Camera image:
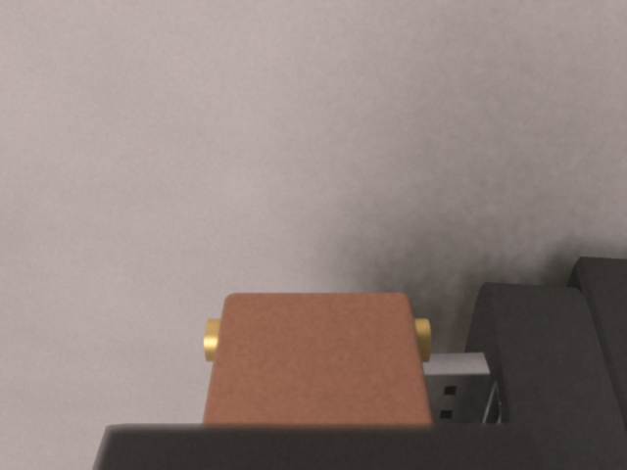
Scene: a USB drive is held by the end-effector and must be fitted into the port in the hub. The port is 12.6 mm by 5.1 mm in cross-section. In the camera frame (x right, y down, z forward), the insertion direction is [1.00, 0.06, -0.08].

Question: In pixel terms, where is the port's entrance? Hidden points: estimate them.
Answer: (490, 424)

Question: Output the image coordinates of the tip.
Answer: (482, 390)

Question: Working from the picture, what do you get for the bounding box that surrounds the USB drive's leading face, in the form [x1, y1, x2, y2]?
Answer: [473, 351, 491, 427]

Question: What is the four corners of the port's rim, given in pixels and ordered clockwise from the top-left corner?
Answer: (496, 385), (500, 414), (485, 461), (482, 432)

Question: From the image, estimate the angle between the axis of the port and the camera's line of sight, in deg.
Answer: 79

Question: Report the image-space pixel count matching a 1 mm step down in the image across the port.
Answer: 6.8

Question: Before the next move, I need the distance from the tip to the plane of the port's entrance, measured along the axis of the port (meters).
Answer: 0.0015

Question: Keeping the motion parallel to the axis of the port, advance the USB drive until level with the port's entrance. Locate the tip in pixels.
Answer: (492, 391)

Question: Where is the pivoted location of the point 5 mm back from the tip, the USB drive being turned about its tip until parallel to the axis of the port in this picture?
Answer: (449, 387)

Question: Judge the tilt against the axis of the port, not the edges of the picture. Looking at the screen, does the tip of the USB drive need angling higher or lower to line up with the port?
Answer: Lower

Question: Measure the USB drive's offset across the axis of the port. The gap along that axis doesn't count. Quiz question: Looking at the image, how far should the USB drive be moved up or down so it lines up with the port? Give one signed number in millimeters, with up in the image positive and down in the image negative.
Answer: -5.0 mm

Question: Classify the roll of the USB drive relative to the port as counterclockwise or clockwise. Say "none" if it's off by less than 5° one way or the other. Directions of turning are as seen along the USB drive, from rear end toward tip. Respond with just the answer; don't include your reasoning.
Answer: counterclockwise

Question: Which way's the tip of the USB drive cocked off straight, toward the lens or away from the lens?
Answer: Away

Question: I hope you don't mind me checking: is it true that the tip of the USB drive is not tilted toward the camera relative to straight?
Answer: Yes
